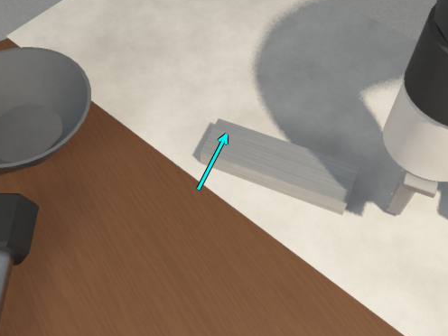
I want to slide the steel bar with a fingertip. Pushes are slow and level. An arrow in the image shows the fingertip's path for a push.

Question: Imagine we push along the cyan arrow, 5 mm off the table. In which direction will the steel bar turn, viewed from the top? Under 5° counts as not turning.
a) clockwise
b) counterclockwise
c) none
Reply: a
